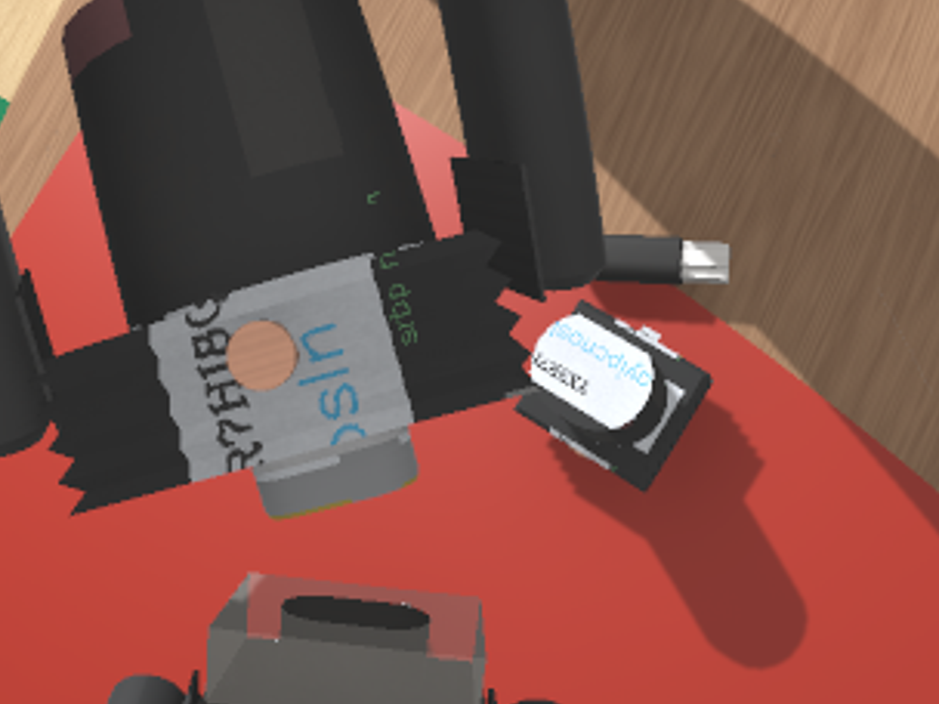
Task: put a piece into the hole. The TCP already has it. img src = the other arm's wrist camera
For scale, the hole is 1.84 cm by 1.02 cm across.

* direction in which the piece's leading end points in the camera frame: [0.27, 0.95, 0.16]
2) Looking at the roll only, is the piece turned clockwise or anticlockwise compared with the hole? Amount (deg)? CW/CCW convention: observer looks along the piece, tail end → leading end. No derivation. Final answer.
clockwise, 1°
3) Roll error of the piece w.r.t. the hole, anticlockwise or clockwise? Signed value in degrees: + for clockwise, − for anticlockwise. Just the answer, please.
1
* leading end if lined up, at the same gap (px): (366, 489)
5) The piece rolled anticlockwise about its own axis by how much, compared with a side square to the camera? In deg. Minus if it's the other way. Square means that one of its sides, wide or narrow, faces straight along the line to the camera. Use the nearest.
-10
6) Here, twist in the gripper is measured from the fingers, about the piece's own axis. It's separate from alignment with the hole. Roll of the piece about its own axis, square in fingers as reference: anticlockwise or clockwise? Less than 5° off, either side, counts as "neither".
clockwise
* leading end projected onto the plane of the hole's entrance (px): (333, 626)
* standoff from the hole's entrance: 15.5 mm
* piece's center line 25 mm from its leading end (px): (282, 283)
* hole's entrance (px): (355, 611)
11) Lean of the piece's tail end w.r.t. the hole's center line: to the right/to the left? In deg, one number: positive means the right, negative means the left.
-21
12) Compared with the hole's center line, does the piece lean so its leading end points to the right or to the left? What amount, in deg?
right, 21°
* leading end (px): (343, 497)
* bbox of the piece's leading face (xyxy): [271, 475, 416, 519]
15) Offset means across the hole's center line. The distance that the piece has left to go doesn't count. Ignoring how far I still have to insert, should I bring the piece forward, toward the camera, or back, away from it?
I should bring it back.
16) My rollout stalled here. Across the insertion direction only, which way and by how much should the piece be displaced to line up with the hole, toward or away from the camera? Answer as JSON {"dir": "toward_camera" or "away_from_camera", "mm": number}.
{"dir": "away_from_camera", "mm": 5.9}
